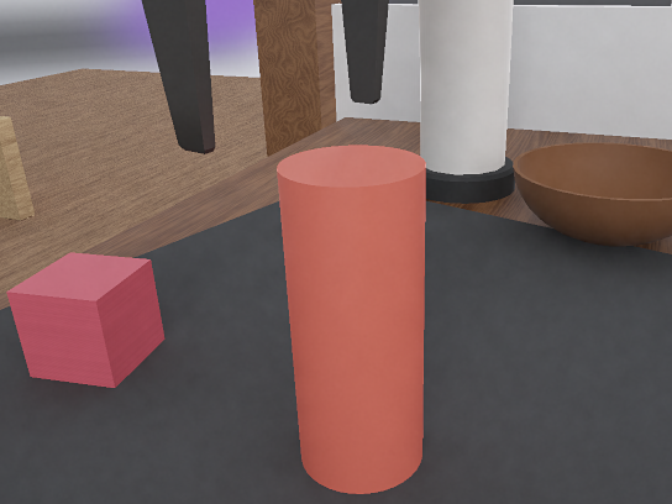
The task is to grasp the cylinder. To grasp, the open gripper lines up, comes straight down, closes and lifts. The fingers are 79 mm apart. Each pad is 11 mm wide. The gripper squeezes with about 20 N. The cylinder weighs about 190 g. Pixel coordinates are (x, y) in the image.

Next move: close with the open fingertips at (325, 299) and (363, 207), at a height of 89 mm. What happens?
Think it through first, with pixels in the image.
Way in: clear.
The fingers overlap it by 29 mm from their tips.
Width at the pads: 47 mm
Once gripped, the pads press on it head-on.
Weight: about 190 g
Center of mass: (357, 322), 3 mm horizontally from the middle of where it's gripped
The pads can hold that.
Answer: It's held firmly, and lifts cleanly.
